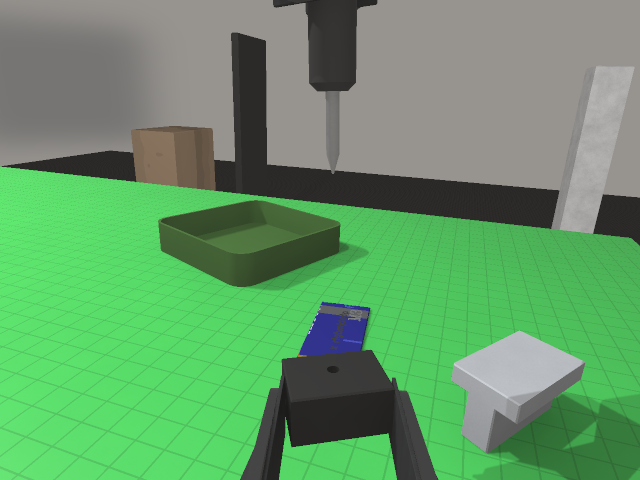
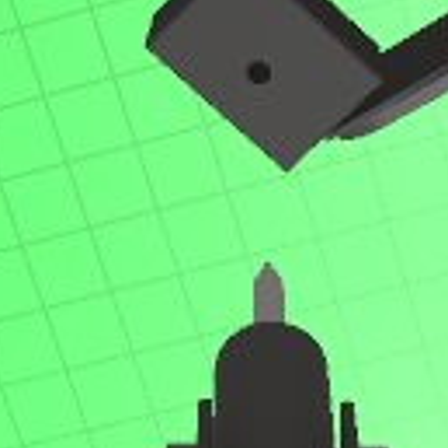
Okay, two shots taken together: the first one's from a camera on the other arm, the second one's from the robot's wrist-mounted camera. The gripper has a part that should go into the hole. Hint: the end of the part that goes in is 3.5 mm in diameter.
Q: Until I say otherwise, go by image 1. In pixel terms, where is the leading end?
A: (332, 173)
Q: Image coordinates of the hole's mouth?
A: (333, 369)
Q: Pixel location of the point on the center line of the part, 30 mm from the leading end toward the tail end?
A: (332, 53)
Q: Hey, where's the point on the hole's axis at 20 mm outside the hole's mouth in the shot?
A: (334, 312)
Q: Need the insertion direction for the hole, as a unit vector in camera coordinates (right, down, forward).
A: [-0.01, 0.96, 0.29]
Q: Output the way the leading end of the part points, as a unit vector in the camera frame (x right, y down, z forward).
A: [0.01, 0.95, 0.32]
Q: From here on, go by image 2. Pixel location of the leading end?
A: (267, 262)
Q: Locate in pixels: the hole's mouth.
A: (258, 72)
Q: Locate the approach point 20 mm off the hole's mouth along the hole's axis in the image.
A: (254, 122)
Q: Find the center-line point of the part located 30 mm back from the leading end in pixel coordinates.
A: (272, 410)
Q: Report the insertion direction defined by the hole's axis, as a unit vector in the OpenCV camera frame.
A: [0.07, -0.30, 0.95]
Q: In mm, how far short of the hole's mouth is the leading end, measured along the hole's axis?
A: 62.7 mm
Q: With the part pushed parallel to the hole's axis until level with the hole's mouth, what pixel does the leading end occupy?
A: (277, 70)
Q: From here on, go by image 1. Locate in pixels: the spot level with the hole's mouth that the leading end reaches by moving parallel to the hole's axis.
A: (329, 374)
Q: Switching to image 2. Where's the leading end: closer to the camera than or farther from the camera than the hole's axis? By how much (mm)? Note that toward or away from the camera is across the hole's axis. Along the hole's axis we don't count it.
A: closer, 0.6 mm
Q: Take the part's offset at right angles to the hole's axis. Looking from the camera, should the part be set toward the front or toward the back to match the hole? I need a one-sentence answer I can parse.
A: It should be set toward the back.
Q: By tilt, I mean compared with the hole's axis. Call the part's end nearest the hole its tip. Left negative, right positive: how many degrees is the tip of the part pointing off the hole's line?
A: -2.3°
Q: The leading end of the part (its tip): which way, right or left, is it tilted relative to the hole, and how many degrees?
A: Left, 2.3°
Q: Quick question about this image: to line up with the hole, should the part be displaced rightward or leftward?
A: It should be displaced leftward.
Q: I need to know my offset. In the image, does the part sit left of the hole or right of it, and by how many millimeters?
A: Right of it, 2.9 mm
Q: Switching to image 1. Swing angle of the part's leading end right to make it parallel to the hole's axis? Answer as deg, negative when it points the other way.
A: -1.4
